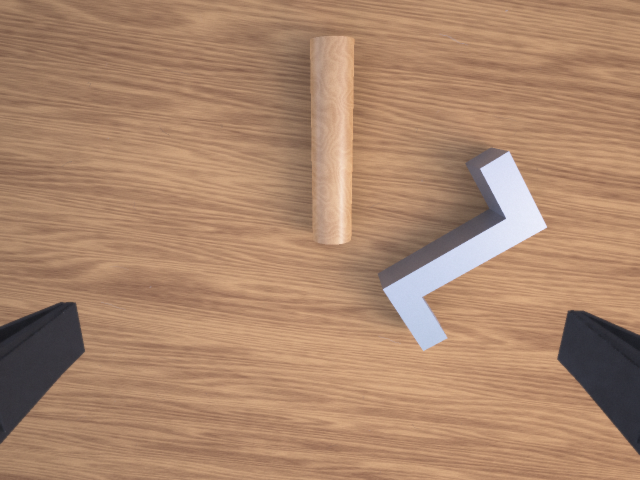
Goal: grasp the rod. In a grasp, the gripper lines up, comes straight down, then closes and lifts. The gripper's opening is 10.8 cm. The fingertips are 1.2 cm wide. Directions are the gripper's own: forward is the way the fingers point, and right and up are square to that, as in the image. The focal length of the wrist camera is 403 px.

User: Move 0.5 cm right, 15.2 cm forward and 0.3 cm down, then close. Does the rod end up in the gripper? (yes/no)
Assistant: no

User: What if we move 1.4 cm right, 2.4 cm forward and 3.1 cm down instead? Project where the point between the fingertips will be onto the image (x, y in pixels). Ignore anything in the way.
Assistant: (364, 380)

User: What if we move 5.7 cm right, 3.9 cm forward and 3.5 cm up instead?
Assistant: (518, 157)

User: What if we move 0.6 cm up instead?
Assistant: (321, 307)

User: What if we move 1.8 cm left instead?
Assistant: (242, 329)

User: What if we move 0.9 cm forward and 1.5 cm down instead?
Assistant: (320, 365)

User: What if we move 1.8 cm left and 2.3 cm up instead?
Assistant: (233, 231)

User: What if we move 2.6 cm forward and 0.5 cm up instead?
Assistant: (321, 266)
